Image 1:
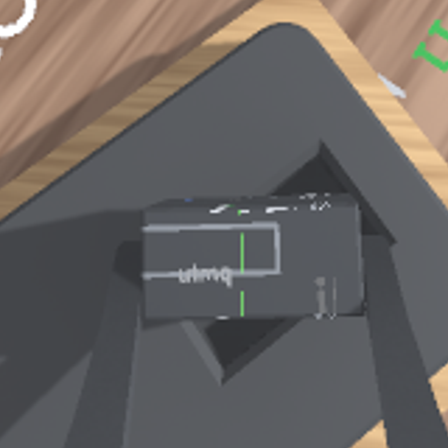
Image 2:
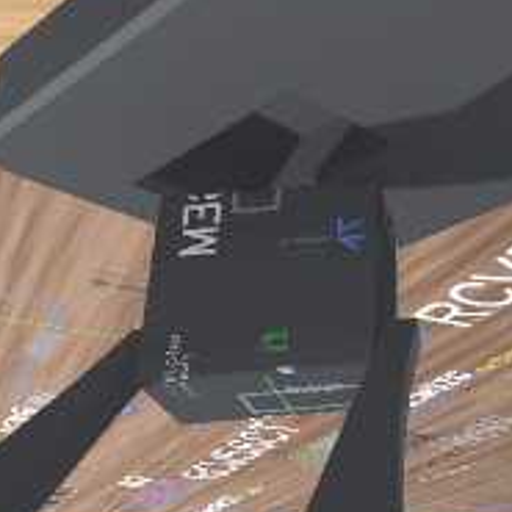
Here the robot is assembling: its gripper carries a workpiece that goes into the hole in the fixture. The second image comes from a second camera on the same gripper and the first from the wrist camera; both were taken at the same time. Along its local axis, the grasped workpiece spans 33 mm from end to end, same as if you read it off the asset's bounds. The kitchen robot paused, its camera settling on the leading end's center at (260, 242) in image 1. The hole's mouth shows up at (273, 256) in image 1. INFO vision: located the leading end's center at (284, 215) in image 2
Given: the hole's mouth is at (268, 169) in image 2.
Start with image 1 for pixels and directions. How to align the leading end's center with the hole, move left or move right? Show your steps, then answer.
Leading end at (260, 242), hole at (273, 256)
Gap along the axis ≈ 7.6 mm
Pushed straight in, it lands at (260, 243)
Its miss has a component of 12.1 px left
Scale that way ≈ 5.07 px/mm
Offset = 12.1 / 5.07 = 2.4 mm
Final answer: Right

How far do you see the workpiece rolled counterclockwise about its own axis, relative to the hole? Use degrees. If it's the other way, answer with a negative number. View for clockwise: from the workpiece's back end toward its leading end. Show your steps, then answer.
Across its leading end, its midline runs from (171, 244) to (349, 239)
Matched to the hole, that would run from (188, 298) to (330, 186)
So it's rolled about 35° clockwise
Final answer: -35

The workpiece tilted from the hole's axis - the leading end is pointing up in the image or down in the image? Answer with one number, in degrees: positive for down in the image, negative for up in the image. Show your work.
Leading end at (260, 242)
30 mm back along its center line: (251, 259)
If it were straight, that would be at (256, 236)
The difference has a component of 23.1 px down in the image
At about 6.68 px/mm, that's 23.1 / 6.68 = 3.5 mm
Its back end leans asin(3.5 / 30) = 7° that way, so its leading end points up in the image
Final answer: -7

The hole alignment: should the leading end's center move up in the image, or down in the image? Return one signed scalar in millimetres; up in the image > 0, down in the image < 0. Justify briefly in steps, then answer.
Leading end at (260, 242), hole at (273, 256)
Gap along the axis ≈ 7.6 mm
Pushed straight in, it lands at (260, 243)
Its miss has a component of 13.6 px up in the image
Scale that way ≈ 5.47 px/mm
Offset = 13.6 / 5.47 = 2.5 mm
Final answer: -2.5
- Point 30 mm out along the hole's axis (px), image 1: (271, 253)
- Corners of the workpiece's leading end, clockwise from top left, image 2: (165, 197), (374, 179), (393, 231), (202, 247)
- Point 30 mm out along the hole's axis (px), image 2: (257, 335)
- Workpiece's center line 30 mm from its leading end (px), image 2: (272, 377)
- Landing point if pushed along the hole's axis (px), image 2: (286, 175)

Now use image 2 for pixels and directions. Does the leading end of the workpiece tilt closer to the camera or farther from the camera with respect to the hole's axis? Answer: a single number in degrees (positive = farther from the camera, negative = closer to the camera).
7

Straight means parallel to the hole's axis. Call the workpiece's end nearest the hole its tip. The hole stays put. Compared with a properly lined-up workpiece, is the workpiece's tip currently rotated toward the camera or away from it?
The tip is rotated 7° away from the camera.
